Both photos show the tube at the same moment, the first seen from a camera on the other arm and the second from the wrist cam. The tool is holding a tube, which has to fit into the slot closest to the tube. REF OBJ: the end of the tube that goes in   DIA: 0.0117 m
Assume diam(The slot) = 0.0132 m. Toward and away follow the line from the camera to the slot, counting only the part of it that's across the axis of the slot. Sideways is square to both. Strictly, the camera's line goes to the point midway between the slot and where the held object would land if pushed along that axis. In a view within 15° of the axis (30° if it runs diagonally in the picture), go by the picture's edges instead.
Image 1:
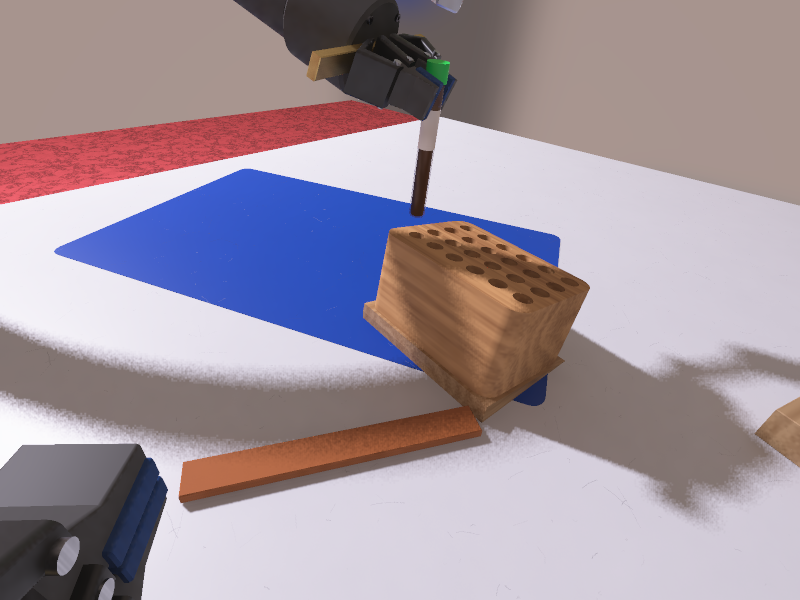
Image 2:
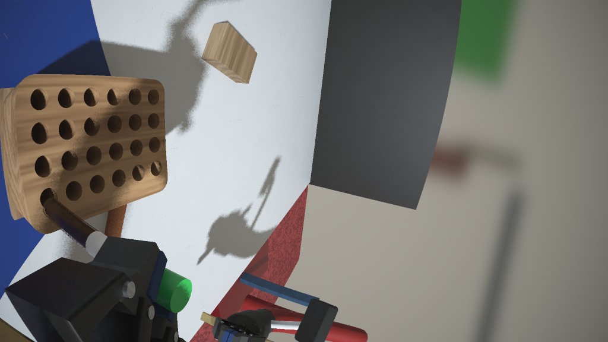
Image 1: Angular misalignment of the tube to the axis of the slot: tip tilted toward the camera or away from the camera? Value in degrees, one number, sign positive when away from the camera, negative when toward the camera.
10
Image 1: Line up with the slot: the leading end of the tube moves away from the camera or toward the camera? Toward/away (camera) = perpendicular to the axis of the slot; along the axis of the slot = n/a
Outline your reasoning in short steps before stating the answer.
Image 1: tip at [416, 214], slot at [417, 235]
Image 2: tip at [50, 207], slot at [48, 198]
Let g be the gap along the axis, d the offset away from image 1's camera, and s the offset to the right in image 1
s ≈ -4.0 mm
In image 1 it looks 15.1 mm out along the axis: 0.94 g + 0.35 d = 15.1
In image 2 it looks 2.9 mm out along the axis: 0.34 g - 0.93 d + 0.1 s = 2.9
Solving: g = 15.3 mm, d = 2.0 mm
Answer: Toward
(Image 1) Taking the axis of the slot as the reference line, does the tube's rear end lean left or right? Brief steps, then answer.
Tip at [416, 214]
50 mm back along its center line: [425, 149]
If it were straight, that would be at [431, 147]
The difference has a component of 4.7 px left
At about 1.44 px/mm, that's 4.7 / 1.44 = 3.3 mm
Its rear end leans asin(3.3 / 50) = 4° that way, so its tip points right
Answer: Left
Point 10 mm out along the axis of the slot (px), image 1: [419, 223]
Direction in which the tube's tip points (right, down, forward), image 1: [-0.10, 0.77, 0.63]
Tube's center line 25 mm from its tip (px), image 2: [69, 222]
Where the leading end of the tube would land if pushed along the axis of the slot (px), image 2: [43, 202]
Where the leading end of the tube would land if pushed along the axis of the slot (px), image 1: [412, 233]
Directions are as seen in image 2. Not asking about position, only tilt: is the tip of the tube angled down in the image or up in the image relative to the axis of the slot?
Up
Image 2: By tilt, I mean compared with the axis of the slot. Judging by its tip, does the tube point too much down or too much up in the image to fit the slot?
up
